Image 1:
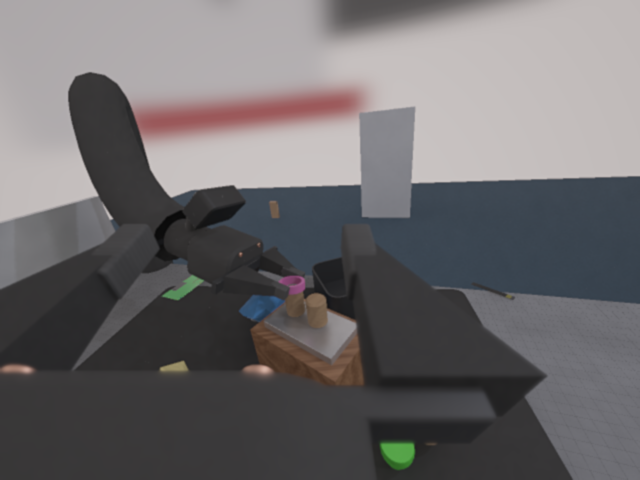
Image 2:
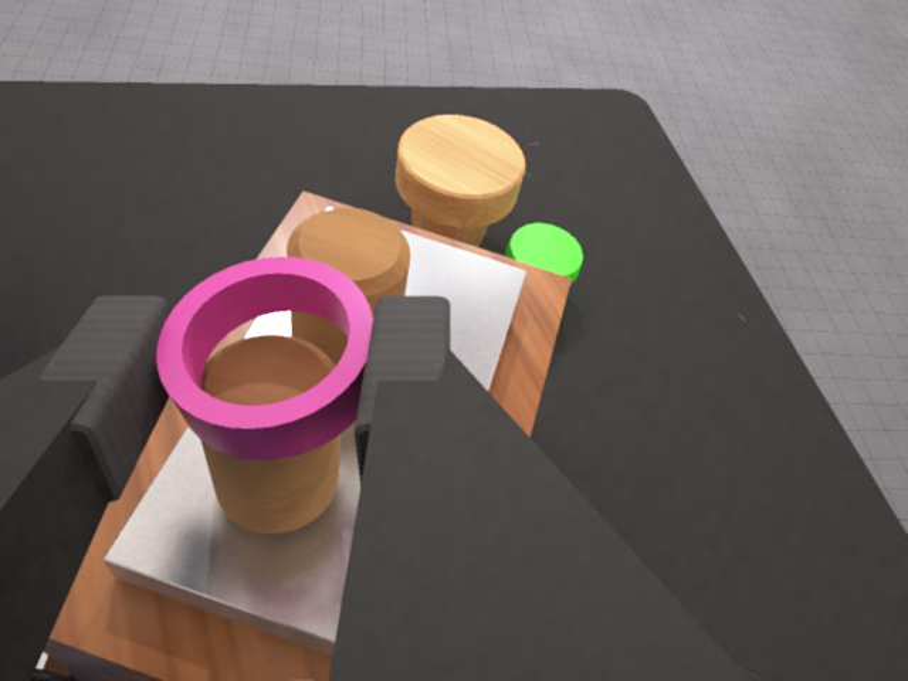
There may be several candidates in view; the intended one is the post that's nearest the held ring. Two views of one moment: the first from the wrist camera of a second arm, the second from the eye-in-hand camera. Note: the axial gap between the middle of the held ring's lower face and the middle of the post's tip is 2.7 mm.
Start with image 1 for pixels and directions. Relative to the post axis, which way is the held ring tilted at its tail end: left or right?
right

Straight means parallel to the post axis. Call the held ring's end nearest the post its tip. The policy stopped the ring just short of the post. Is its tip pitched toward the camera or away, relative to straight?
Its tip is pitched toward the camera.

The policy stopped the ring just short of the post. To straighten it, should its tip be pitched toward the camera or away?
Its tip should be pitched away from the camera.

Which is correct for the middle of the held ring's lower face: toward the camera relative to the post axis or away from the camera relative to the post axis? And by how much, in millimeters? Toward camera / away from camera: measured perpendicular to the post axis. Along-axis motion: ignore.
toward, 1.8 mm

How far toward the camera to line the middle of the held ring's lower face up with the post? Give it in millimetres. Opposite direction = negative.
-1.8

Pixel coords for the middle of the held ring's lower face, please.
[292, 288]

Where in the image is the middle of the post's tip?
[292, 289]

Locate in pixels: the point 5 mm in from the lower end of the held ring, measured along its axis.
[291, 284]

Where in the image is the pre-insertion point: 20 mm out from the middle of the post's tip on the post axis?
[290, 274]

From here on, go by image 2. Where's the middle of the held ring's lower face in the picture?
[279, 371]

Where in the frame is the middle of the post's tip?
[268, 384]

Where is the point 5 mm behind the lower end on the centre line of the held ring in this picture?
[272, 350]

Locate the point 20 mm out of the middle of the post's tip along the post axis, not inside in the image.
[258, 294]

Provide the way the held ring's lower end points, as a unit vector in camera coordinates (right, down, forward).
[0.00, 0.60, 0.80]

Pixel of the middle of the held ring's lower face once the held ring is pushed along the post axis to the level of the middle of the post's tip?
[280, 382]

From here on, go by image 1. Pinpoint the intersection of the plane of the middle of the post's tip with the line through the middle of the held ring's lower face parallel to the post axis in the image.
[292, 290]

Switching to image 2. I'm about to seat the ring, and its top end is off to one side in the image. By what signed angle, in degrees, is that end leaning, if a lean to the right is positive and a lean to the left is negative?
-9°

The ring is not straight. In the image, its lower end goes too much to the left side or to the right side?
right
